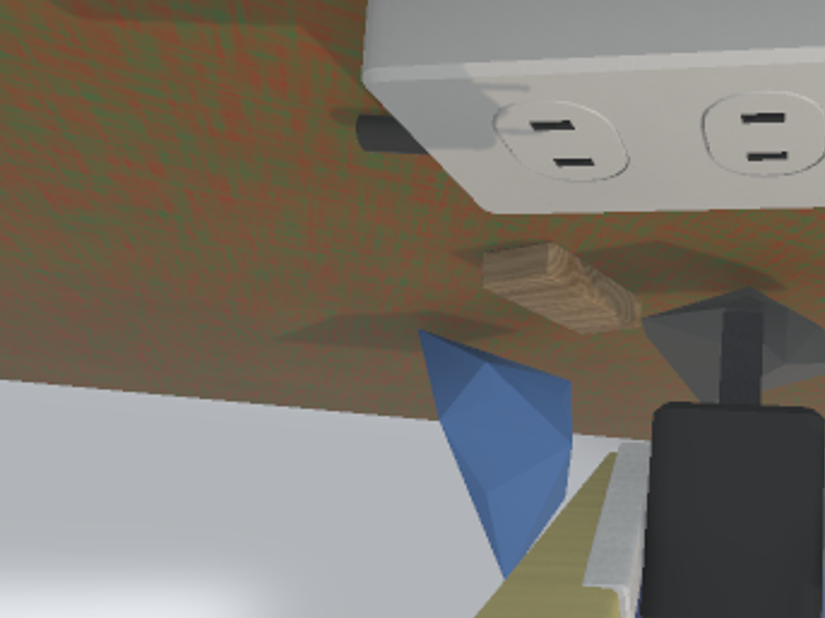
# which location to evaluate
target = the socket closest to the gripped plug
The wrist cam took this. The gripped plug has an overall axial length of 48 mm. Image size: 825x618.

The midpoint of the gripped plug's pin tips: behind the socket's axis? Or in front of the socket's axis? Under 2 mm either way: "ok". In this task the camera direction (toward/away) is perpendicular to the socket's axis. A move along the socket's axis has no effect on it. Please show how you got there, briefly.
Leading end at (743, 328), socket at (765, 138)
Gap along the axis ≈ 38.2 mm
Pushed straight in, it lands at (748, 106)
Its miss has a component of 31.0 px toward the viewer
Scale that way ≈ 3.25 px/mm
Offset = 31.0 / 3.25 = 9.5 mm
Answer: in front
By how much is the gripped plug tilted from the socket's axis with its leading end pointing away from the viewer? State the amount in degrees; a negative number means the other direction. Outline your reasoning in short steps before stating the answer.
If it were straight, the gripped plug would be seen about 73° from end-on
It's seen about 68° from end-on
Its tail end leans 73 - 68 = 5° toward the viewer, so its leading end points away from the viewer
Answer: +5
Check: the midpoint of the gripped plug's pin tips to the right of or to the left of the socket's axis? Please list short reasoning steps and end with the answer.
Leading end at (743, 328), socket at (765, 138)
Gap along the axis ≈ 38.2 mm
Pushed straight in, it lands at (748, 106)
Its miss has a component of 17.6 px to the left
Scale that way ≈ 5.74 px/mm
Offset = 17.6 / 5.74 = 3.1 mm
Answer: left
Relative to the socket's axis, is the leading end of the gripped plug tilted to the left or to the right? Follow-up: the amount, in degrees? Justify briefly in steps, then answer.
Leading end at (743, 328)
30 mm back along its center line: (735, 511)
If it were straight, that would be at (738, 512)
The difference has a component of 3.0 px to the left
At about 6.37 px/mm, that's 3.0 / 6.37 = 0.5 mm
Its tail end leans asin(0.5 / 30) = 1° that way, so its leading end points to the right
Answer: right, 1°
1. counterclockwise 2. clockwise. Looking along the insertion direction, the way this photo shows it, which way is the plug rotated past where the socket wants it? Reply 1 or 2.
2
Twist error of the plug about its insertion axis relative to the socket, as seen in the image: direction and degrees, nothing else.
clockwise 6°
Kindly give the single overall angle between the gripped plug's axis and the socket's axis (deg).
6°
